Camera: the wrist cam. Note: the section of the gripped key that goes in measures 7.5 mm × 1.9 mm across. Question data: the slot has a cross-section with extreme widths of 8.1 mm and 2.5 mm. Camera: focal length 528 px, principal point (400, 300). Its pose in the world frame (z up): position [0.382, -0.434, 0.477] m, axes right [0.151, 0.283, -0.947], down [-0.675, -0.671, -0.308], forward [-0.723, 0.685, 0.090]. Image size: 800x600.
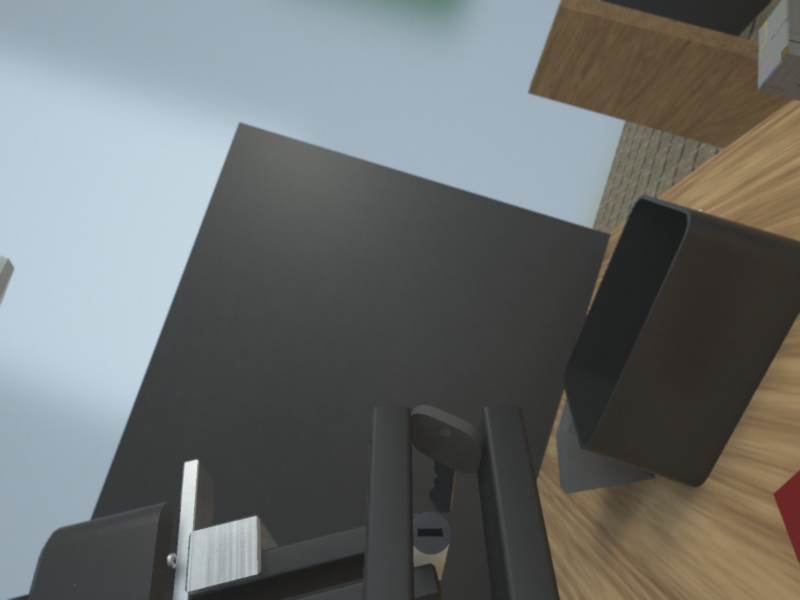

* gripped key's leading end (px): (439, 508)
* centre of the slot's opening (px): (430, 532)
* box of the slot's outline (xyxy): [417, 528, 443, 536]
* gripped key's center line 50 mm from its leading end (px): (447, 423)
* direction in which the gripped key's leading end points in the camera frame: [0.02, 0.71, 0.71]
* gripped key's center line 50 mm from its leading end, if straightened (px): (454, 422)
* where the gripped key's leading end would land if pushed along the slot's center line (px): (438, 515)
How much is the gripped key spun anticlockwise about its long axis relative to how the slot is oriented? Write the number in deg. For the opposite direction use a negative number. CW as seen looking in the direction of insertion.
-29
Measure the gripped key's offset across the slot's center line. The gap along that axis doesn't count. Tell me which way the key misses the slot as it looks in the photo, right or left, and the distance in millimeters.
Right, 2 millimeters
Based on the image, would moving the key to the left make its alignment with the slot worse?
No
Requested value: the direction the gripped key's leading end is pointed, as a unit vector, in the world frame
[-0.99, 0.01, -0.17]
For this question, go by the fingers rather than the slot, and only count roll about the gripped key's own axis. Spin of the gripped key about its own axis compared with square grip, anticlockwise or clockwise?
clockwise
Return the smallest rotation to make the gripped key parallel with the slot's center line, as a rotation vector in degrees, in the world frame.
[0, 2, 1]
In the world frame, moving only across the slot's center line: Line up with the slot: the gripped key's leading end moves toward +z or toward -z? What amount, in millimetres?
+z, 1 mm
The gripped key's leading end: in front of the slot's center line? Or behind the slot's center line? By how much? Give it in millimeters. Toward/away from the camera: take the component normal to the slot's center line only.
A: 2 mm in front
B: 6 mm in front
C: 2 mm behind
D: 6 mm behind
D
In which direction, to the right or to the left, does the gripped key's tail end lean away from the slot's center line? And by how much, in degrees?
left, 2°
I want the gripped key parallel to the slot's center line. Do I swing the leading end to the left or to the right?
left
